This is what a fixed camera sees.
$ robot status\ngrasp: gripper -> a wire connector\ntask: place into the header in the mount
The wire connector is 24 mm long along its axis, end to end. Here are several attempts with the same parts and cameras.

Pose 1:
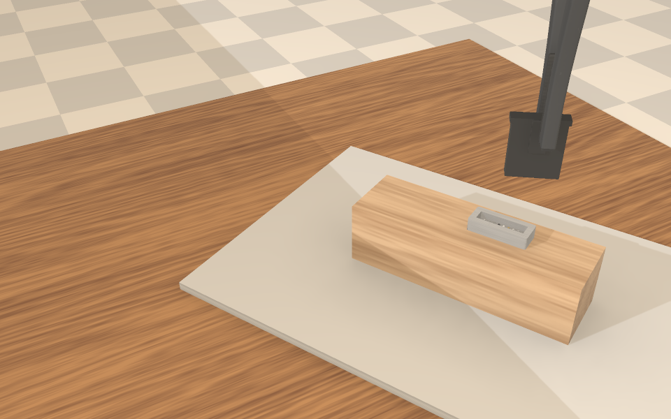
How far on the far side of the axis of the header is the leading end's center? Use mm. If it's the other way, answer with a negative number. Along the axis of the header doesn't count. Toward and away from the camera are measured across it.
-5.3

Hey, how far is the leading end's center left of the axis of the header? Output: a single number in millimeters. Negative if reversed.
-7.8

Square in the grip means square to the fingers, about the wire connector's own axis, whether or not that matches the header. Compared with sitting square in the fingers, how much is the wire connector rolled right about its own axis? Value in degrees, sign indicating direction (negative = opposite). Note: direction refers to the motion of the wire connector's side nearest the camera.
0
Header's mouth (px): (501, 222)
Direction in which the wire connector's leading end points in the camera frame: [0.02, 0.82, 0.58]

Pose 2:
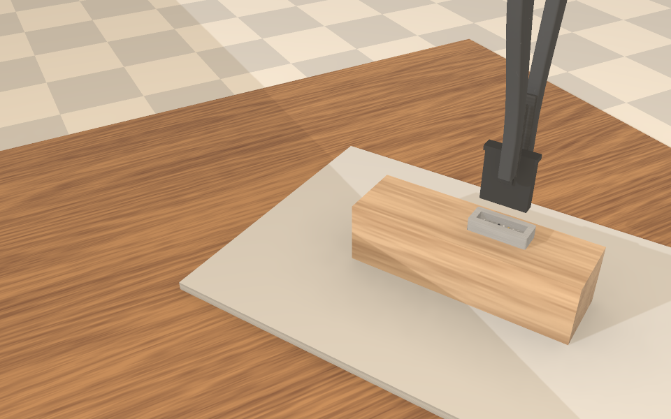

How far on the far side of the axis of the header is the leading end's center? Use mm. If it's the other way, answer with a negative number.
0.0

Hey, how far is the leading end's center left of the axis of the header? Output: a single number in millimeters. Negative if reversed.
0.0

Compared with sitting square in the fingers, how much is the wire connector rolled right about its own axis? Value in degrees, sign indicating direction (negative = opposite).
0
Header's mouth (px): (501, 222)
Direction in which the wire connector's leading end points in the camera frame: [0.02, 0.82, 0.58]

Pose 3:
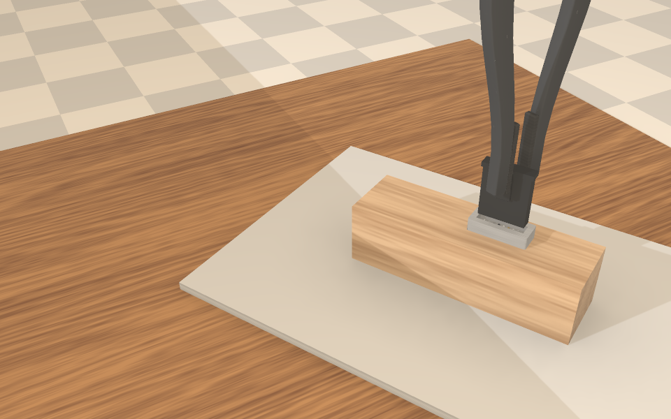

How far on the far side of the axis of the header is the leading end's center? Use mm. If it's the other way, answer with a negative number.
-0.2

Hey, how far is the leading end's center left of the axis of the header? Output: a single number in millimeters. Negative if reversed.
-0.1

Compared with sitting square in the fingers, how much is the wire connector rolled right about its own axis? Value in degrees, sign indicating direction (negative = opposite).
19
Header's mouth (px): (501, 222)
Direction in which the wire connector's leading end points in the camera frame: [0.02, 0.82, 0.57]

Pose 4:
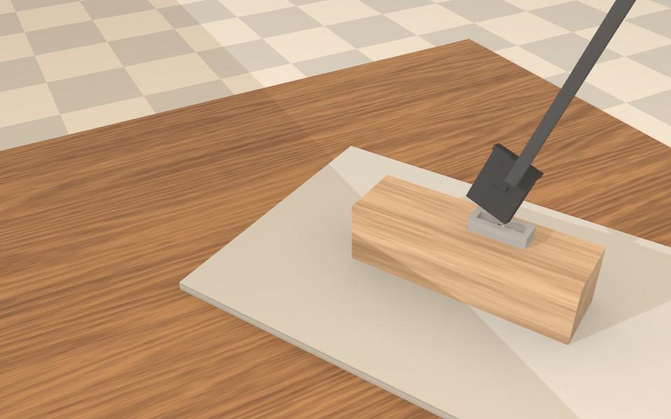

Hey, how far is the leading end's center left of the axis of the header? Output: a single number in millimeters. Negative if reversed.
6.1

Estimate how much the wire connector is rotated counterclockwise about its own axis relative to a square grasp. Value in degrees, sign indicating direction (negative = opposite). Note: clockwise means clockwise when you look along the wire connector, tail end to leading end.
-13
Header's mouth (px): (501, 222)
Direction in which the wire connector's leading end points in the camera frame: [-0.39, 0.79, 0.47]

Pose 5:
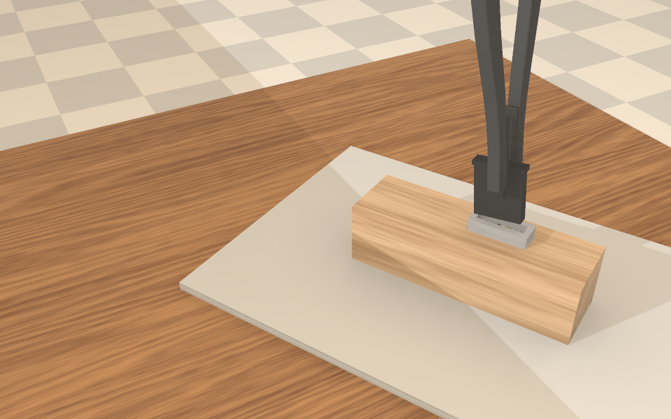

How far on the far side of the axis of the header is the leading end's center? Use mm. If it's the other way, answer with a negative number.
-1.7

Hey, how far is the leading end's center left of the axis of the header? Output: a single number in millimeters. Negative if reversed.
1.4

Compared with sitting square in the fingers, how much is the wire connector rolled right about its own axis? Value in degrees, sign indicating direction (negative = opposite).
0
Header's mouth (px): (501, 222)
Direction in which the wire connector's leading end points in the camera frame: [0.10, 0.85, 0.52]

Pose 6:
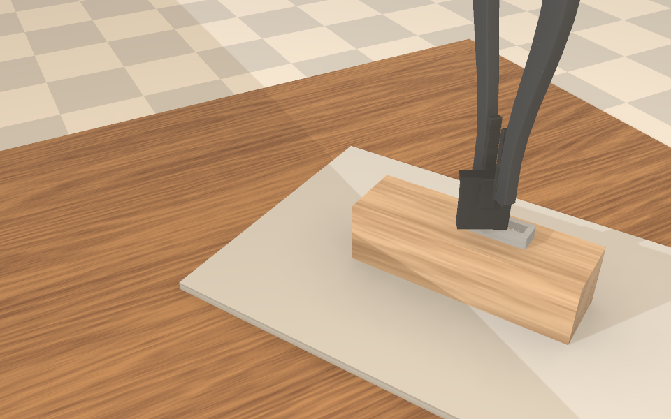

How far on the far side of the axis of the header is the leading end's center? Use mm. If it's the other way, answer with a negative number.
-8.2

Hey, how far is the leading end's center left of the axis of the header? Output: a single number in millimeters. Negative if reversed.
7.4

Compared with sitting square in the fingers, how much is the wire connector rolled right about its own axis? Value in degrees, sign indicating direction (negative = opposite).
-21
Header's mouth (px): (501, 222)
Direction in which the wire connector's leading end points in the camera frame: [0.02, 0.82, 0.58]

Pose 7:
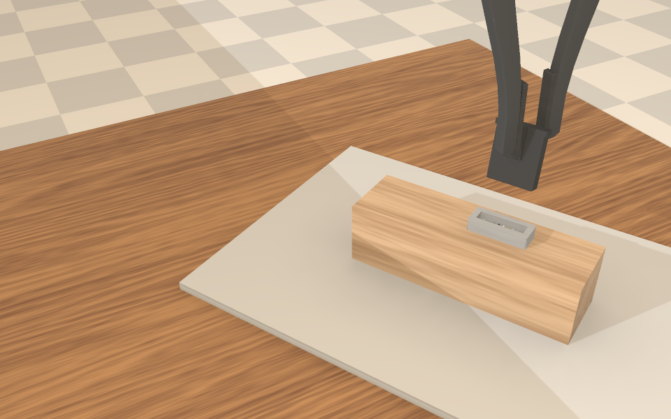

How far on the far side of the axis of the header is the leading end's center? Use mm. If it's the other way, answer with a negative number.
5.2

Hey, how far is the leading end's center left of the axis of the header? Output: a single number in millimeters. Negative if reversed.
-1.3

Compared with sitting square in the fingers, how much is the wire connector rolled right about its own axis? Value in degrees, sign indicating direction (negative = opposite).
26
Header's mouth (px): (501, 222)
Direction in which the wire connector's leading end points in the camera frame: [-0.10, 0.92, 0.39]

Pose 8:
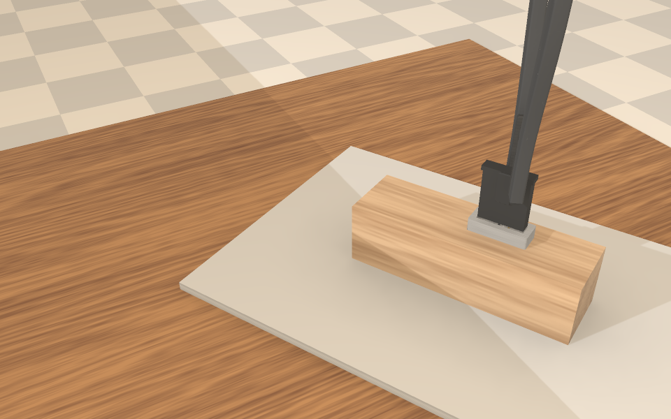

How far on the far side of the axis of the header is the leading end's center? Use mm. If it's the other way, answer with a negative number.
0.1

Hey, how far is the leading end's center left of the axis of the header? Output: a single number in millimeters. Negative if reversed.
-0.1

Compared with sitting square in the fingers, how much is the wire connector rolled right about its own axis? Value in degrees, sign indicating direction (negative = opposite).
-26
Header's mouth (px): (501, 222)
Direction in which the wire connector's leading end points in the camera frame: [0.02, 0.82, 0.58]
